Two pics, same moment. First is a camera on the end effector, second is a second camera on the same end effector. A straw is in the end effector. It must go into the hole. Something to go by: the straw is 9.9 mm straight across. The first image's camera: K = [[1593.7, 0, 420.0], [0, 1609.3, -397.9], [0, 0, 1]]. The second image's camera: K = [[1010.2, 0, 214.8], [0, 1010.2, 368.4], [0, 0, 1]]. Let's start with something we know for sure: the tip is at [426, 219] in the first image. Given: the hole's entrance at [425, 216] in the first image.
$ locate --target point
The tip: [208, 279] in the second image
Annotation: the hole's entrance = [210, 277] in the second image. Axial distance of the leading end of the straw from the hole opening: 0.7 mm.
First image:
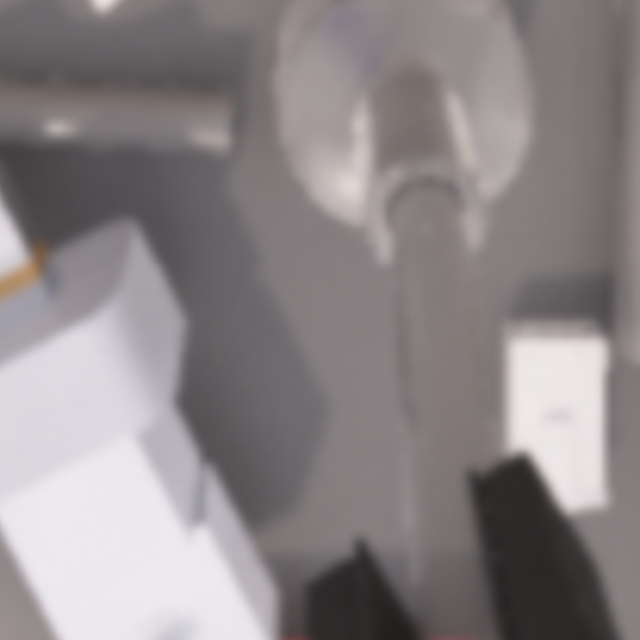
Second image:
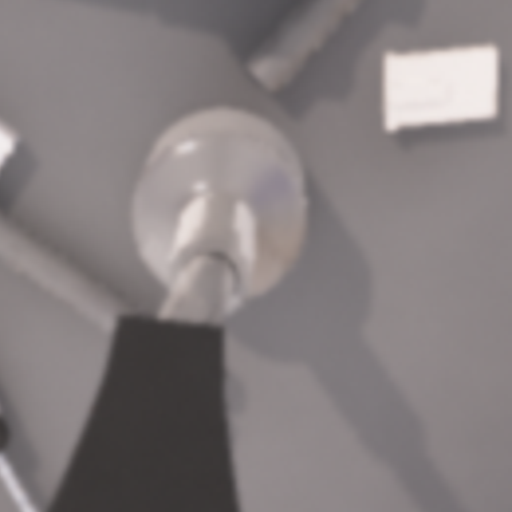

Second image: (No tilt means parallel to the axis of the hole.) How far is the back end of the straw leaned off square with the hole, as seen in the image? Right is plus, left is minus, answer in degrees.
-5°

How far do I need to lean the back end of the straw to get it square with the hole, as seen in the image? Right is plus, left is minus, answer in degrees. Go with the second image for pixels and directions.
5°

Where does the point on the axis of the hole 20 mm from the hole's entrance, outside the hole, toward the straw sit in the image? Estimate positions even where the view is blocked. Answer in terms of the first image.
[438, 293]

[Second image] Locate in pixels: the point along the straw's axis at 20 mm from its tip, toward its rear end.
[194, 310]

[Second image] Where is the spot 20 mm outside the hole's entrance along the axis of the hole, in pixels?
[203, 317]

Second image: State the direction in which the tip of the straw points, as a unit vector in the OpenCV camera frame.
[0.12, -0.35, 0.93]

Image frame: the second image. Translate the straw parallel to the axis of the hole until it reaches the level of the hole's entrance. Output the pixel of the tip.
[209, 277]

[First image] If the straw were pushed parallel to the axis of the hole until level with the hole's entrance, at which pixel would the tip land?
[426, 217]
